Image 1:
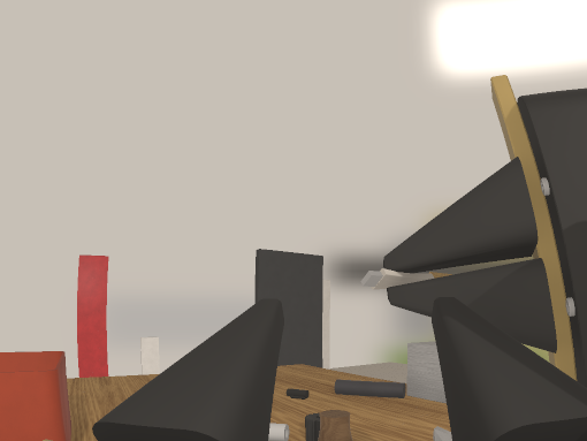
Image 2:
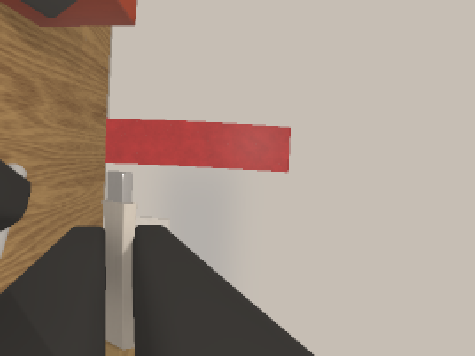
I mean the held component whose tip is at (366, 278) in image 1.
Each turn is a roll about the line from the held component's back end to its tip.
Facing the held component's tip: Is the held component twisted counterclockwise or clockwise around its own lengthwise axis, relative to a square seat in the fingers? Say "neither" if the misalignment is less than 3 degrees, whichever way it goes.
Counterclockwise
